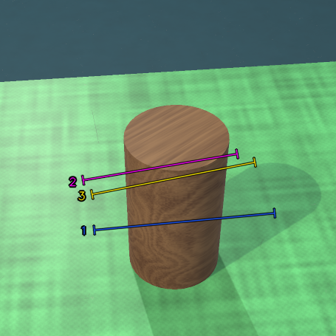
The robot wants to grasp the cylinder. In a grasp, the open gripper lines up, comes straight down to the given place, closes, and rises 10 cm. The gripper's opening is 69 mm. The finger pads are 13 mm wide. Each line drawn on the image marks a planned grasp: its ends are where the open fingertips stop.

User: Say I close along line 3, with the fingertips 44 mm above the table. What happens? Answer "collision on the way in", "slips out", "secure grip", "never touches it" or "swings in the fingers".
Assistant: secure grip
